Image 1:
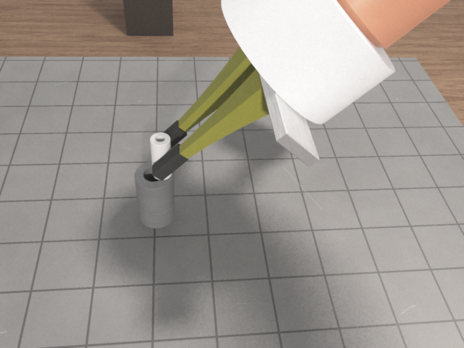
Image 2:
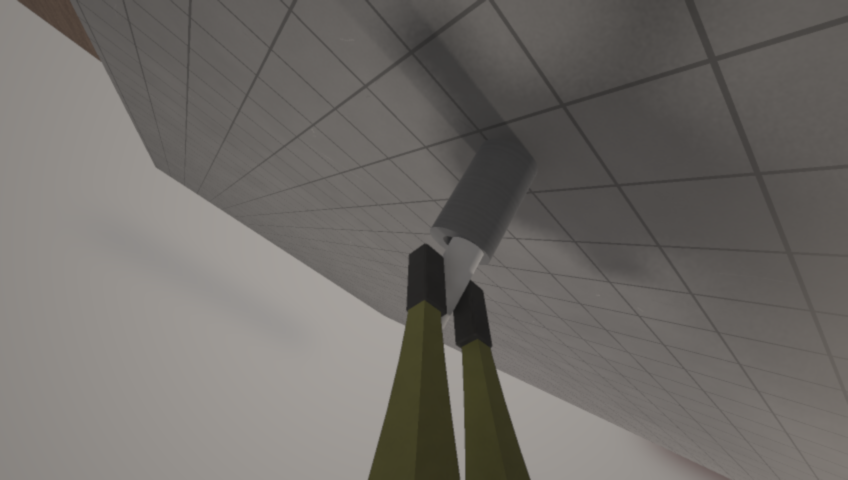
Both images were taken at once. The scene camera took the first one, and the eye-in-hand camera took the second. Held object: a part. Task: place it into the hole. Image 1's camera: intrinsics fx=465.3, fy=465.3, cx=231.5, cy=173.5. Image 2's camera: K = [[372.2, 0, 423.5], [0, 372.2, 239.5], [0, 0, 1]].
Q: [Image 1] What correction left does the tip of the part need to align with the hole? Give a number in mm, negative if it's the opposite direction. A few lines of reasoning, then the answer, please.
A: Leading end at [162, 173], hole at [153, 174]
Gap along the axis ≈ 0.1 mm
Pushed straight in, it lands at [162, 173]
Its miss has a component of 8.8 px right
Scale that way ≈ 1.69 px/mm
Offset = 8.8 / 1.69 = 5.2 mm
So: 5.2
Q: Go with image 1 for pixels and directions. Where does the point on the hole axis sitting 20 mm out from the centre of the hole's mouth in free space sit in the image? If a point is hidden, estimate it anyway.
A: [151, 149]
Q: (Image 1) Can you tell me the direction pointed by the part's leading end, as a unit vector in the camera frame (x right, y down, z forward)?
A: [-0.06, 0.70, 0.71]
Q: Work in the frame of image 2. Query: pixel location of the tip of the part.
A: [467, 246]
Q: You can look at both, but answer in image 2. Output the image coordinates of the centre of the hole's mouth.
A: [459, 246]
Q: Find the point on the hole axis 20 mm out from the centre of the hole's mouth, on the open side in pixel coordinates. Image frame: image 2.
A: [429, 298]
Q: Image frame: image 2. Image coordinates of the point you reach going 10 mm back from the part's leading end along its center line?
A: [452, 273]
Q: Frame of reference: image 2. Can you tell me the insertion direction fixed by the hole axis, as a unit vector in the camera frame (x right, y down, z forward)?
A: [0.50, -0.82, 0.28]
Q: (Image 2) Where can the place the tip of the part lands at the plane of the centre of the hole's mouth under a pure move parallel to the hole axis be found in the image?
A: [467, 246]
